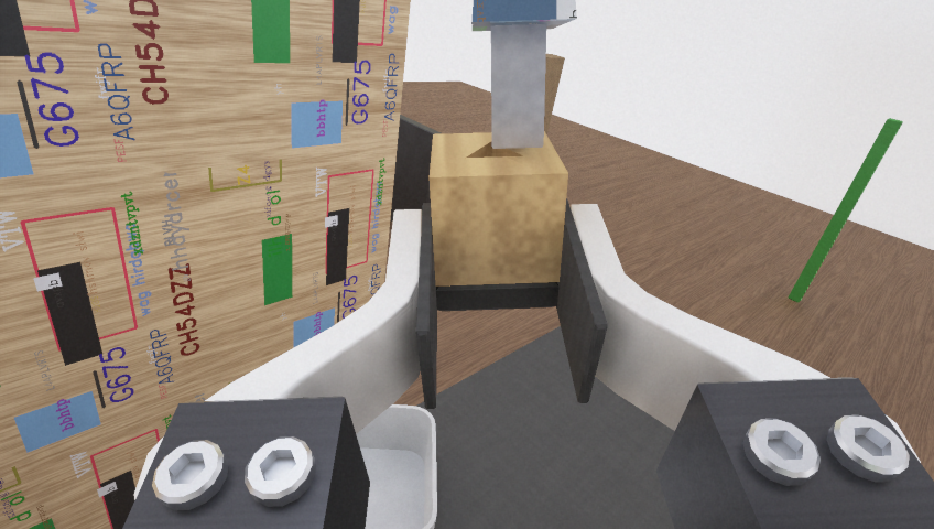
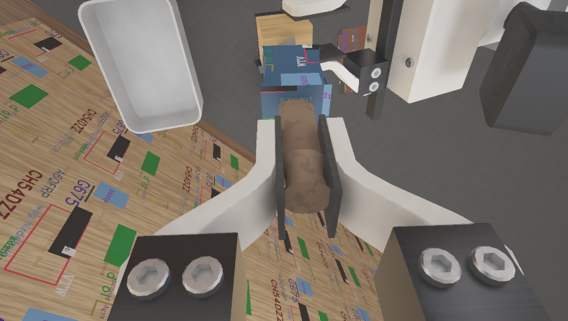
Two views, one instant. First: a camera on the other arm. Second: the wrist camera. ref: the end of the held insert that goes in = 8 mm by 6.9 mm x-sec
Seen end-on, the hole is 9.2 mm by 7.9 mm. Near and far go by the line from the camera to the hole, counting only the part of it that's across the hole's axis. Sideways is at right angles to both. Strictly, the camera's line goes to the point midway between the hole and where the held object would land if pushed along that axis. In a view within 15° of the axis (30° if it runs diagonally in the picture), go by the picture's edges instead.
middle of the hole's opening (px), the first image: (493, 151)
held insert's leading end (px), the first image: (516, 146)
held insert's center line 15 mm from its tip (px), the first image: (517, 43)
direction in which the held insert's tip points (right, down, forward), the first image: [0.03, 0.93, 0.37]
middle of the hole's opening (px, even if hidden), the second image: (288, 51)
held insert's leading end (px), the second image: (288, 44)
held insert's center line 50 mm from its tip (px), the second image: (296, 110)
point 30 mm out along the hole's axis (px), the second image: (305, 85)
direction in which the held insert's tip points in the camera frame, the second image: [-0.04, -0.68, 0.74]
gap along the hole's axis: 0.8 mm
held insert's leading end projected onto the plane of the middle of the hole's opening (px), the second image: (288, 43)
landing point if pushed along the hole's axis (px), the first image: (516, 151)

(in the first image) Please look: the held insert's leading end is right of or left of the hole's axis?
right

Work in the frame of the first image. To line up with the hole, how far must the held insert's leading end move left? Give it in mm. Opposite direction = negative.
3.7

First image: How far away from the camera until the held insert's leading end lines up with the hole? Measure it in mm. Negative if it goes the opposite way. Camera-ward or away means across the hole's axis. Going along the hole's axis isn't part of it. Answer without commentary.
-0.3

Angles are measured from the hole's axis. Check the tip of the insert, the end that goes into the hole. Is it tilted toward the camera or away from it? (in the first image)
Toward the camera

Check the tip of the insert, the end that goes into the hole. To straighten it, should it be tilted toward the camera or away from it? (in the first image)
Away from it

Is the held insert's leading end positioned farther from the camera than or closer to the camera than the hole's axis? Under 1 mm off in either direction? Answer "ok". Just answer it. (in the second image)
closer

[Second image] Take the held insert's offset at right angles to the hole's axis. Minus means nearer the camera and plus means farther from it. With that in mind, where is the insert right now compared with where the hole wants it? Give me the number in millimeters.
-3.3 mm

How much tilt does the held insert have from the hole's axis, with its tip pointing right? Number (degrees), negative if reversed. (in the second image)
8

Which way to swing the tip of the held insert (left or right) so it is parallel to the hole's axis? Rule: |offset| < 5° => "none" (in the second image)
left
